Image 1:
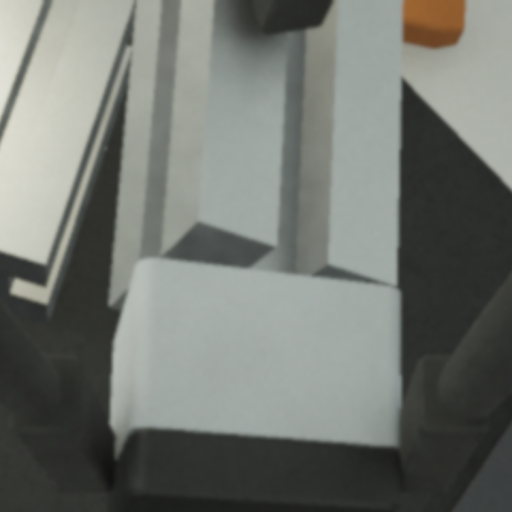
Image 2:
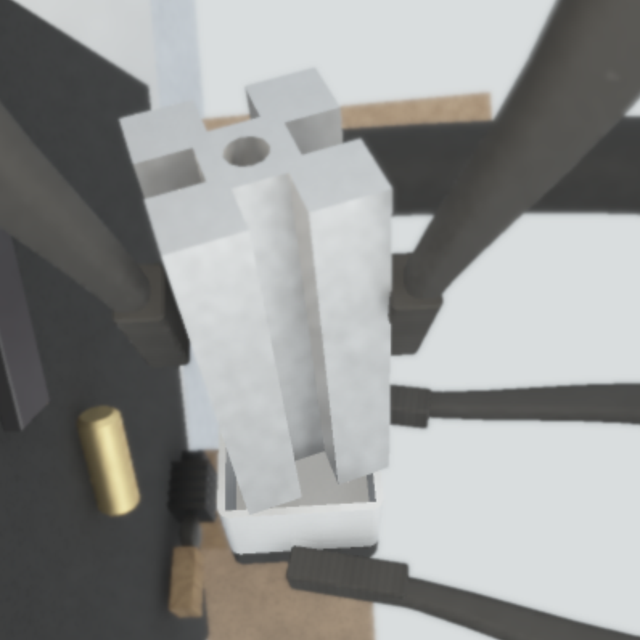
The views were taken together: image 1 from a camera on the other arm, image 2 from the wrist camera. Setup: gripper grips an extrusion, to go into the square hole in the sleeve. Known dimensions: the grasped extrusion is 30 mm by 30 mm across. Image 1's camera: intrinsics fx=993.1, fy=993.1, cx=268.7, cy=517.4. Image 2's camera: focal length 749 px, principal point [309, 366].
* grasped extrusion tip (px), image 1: [246, 297]
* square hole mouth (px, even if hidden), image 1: [246, 321]
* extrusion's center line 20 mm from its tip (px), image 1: [254, 170]
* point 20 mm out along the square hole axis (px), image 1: [249, 189]
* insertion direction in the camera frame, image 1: [-0.02, 0.99, -0.17]
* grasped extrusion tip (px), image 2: [297, 431]
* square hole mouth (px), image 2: [297, 439]
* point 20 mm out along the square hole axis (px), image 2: [292, 390]
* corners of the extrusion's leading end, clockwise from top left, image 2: [212, 399], [339, 358], [389, 467], [249, 515]
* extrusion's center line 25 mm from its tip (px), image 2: [284, 362]
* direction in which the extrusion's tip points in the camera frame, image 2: [0.08, 0.59, 0.80]
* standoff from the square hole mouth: 4 mm
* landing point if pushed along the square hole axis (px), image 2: [298, 439]
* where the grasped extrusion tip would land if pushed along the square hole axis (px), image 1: [246, 320]
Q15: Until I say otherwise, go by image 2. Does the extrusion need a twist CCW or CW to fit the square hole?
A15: It needs a 16° twist CW.
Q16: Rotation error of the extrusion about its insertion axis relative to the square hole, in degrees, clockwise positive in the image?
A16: -16
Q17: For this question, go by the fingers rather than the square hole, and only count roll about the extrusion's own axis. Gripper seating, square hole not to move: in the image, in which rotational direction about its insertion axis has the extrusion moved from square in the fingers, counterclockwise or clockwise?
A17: Counterclockwise
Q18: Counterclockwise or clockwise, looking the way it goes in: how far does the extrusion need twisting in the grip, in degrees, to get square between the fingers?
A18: clockwise, 16 degrees
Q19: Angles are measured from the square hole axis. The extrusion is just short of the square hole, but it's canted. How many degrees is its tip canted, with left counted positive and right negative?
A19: -2°
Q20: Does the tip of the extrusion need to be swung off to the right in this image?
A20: No.
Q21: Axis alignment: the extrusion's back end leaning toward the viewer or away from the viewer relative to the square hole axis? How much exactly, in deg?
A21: 3 degrees away
